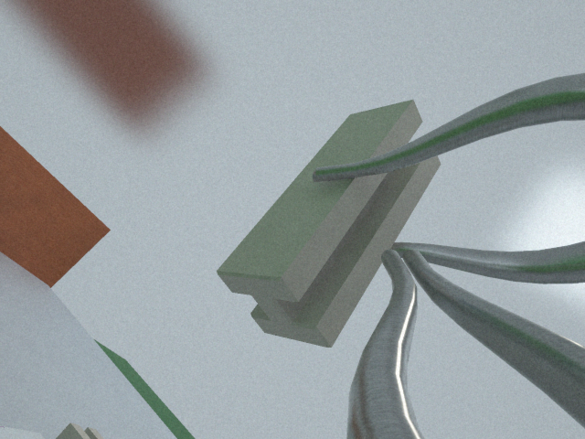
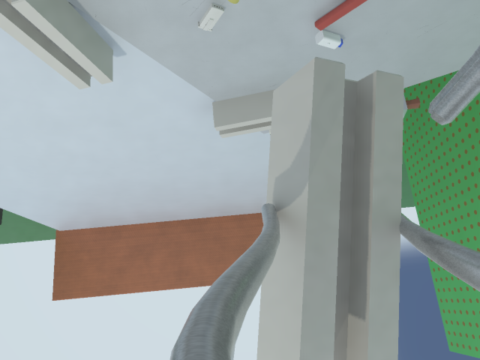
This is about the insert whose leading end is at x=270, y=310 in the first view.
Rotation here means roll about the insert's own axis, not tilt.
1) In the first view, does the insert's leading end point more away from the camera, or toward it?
toward

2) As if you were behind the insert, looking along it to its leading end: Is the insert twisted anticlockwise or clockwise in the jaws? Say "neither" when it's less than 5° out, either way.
clockwise

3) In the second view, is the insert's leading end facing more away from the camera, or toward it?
away
